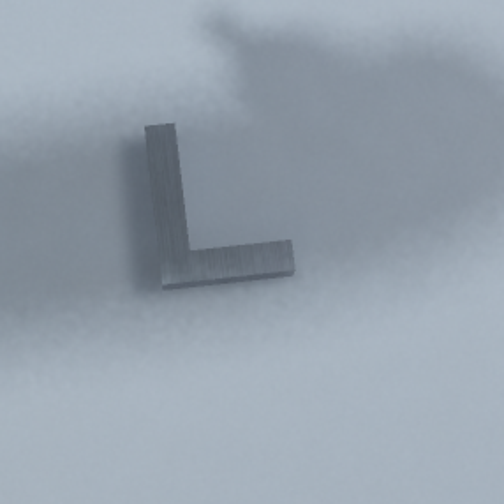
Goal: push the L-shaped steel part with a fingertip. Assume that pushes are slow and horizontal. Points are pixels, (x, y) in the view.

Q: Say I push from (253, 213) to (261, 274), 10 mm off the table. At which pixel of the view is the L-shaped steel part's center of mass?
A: (196, 228)

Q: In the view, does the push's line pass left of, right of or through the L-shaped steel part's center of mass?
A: Right of it

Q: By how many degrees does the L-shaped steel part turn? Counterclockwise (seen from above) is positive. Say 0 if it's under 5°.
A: -23
